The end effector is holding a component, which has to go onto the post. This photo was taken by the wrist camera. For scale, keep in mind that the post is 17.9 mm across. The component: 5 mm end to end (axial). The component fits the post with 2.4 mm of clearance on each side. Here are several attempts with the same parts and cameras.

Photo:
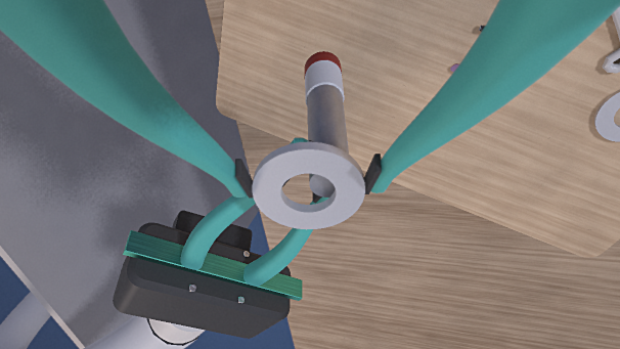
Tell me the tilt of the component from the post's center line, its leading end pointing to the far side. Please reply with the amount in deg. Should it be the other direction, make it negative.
3
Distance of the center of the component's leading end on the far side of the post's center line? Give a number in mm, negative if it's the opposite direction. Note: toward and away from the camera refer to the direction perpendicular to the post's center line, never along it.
-0.9

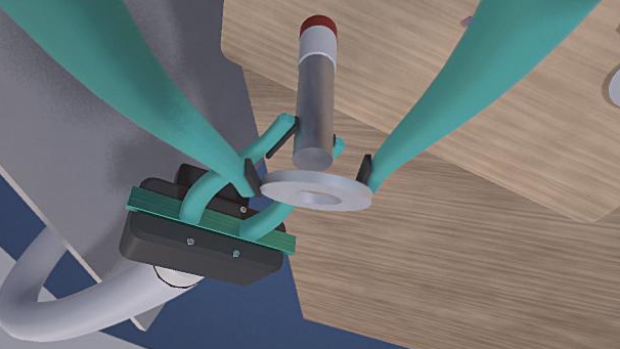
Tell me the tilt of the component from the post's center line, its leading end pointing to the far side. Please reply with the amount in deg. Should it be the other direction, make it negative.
-19
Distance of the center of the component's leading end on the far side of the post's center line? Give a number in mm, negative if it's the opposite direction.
-3.0

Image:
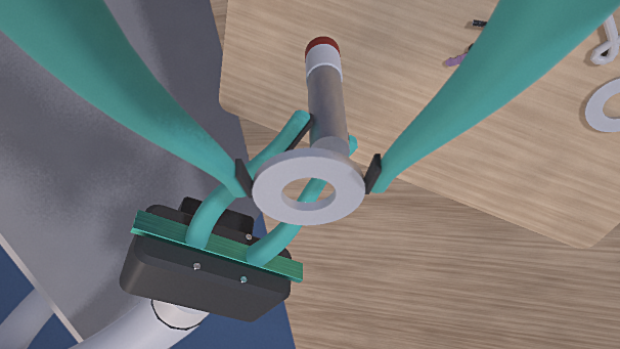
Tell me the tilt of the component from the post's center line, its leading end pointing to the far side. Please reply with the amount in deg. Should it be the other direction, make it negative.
-6

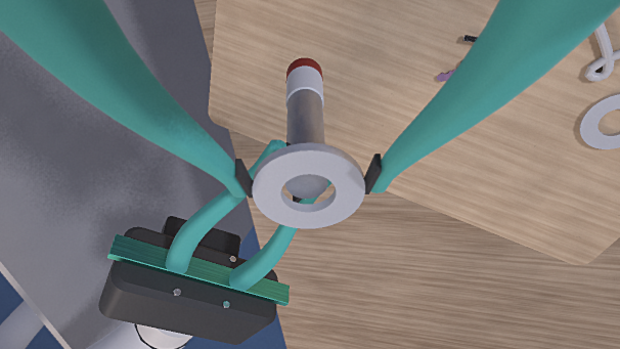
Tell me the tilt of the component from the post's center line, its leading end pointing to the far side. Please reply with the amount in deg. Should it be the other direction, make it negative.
0
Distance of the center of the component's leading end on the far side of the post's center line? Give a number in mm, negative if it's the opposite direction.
-1.5

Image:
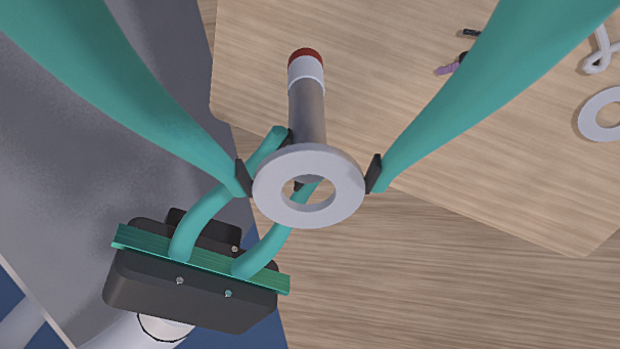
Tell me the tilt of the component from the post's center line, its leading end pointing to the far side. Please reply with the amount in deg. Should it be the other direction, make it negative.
0
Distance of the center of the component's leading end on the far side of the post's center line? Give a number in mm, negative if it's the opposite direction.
0.0

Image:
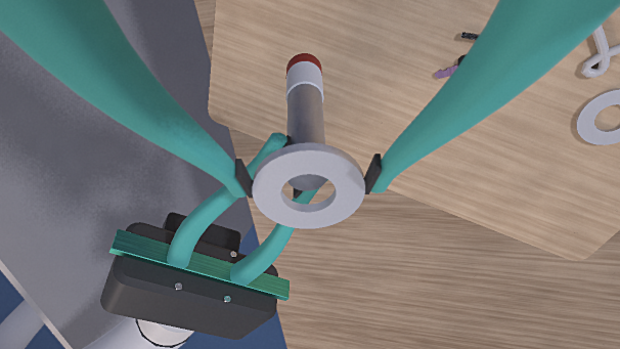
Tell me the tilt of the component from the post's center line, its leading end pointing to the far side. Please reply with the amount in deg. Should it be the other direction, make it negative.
0
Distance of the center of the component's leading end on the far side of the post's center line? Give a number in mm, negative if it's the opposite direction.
-1.2

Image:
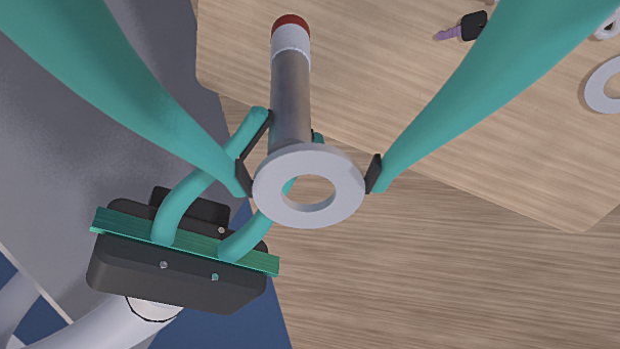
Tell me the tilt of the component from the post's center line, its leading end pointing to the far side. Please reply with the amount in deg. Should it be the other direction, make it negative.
5
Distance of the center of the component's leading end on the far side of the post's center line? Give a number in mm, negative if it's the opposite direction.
11.9

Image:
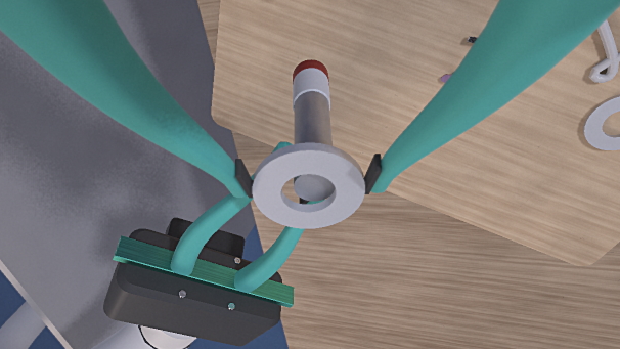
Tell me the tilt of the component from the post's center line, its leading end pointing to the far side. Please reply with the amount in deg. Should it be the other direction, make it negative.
0
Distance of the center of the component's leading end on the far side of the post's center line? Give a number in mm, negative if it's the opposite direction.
-2.2
